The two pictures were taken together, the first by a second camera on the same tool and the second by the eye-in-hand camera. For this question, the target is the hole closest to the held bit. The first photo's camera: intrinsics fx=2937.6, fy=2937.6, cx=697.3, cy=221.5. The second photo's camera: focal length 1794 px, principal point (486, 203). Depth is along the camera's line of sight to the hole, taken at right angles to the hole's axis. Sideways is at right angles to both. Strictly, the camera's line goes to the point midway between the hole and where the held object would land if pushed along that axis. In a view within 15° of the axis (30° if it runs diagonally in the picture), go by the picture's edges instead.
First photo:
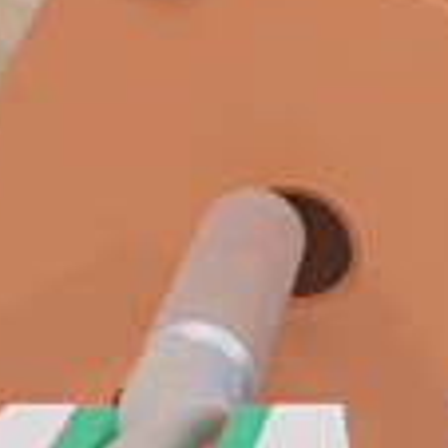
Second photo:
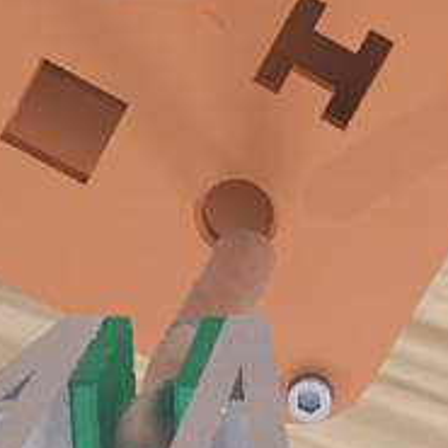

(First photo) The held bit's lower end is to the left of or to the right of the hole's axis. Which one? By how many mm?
left, 2.9 mm
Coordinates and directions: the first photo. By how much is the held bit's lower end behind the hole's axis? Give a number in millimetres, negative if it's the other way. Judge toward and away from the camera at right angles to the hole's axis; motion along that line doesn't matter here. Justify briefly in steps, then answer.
The first photo: leading end at (253, 236), hole at (291, 254)
The second photo: leading end at (245, 257), hole at (237, 215)
Let g be the gap along the axis, d the offset away from the first photo's camera, and s the offset to the right in the first photo
s ≈ -2.9 mm
In the first photo it looks -0.1 mm out along the axis: 0.31 g + 0.95 d + 0.02 s = -0.1
In the second photo it looks 3.9 mm out along the axis: 0.3 g - 0.95 d - 0.01 s = 3.9
Solving: g = 6.3 mm, d = -2.1 mm
So: -2.1
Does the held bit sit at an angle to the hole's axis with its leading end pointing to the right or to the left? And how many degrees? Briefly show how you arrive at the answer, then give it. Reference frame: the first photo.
Leading end at (253, 236)
30 mm back along its center line: (197, 374)
If it were straight, that would be at (181, 375)
The difference has a component of 13.5 px to the right
At about 17.09 px/mm, that's 13.5 / 17.09 = 0.8 mm
Its tail end leans asin(0.8 / 30) = 2° that way, so its leading end points to the left
So: left, 2°
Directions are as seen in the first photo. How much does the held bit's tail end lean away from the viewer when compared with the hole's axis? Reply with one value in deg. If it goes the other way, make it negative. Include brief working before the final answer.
Leading end at (253, 236)
30 mm back along its center line: (197, 374)
If it were straight, that would be at (181, 375)
The difference has a component of 7.1 px toward the viewer
At about 15.94 px/mm, that's 7.1 / 15.94 = 0.4 mm
Its tail end leans asin(0.4 / 30) = 1° that way, so its leading end points away from the viewer
So: -1
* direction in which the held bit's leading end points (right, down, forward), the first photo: [-0.03, -0.27, 0.96]
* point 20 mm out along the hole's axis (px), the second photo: (212, 267)
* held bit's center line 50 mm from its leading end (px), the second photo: (156, 429)
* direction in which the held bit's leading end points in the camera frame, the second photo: [0.03, -0.27, 0.96]
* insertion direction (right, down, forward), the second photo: [0.00, -0.27, 0.96]
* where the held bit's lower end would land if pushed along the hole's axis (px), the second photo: (252, 241)
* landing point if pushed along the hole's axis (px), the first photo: (266, 212)
